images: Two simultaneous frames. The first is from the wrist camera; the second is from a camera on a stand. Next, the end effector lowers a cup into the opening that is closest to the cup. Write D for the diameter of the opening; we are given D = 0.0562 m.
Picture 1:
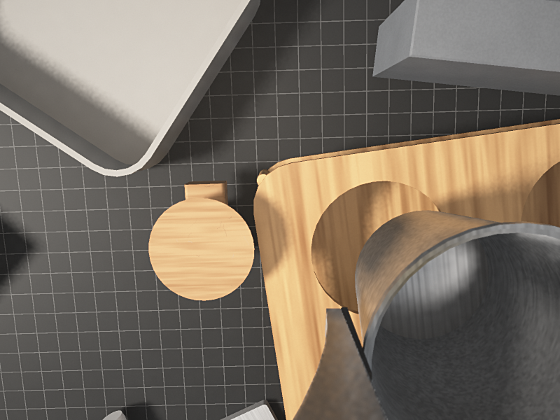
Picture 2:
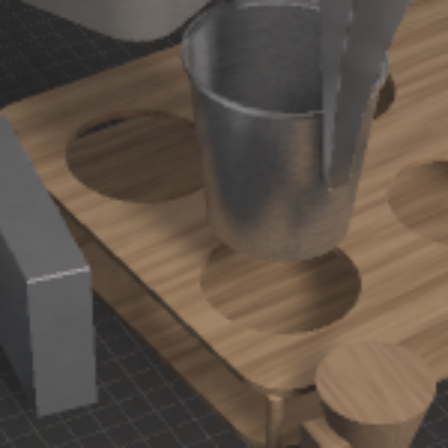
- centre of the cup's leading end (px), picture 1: [422, 276]
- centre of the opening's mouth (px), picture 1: [381, 250]
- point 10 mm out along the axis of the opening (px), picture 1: [386, 257]
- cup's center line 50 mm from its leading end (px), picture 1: [479, 336]
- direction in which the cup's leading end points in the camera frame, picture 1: [0.00, -0.17, 0.99]
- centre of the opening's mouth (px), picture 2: [281, 280]
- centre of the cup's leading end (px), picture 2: [279, 216]
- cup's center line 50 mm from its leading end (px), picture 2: [284, 96]
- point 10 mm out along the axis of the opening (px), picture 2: [282, 258]
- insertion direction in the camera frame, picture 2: [-0.14, 0.67, 0.72]
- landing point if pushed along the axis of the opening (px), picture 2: [277, 257]
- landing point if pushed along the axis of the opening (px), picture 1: [408, 262]

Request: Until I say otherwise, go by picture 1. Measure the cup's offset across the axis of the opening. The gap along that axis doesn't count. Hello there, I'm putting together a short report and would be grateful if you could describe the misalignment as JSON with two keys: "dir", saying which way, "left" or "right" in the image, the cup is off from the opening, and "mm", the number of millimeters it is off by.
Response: {"dir": "right", "mm": 11}

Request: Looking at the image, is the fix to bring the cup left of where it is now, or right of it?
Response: The fix is to bring it left.

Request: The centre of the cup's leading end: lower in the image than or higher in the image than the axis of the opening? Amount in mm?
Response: lower, 5 mm

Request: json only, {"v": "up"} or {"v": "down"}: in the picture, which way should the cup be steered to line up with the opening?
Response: {"v": "up"}

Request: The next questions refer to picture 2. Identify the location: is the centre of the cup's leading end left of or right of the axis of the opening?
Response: left

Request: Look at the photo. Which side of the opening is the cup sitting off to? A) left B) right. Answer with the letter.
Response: A

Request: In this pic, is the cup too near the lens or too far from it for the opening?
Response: Too far

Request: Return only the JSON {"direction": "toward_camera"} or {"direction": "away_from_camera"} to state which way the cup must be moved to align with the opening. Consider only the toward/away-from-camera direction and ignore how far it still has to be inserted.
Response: {"direction": "toward_camera"}
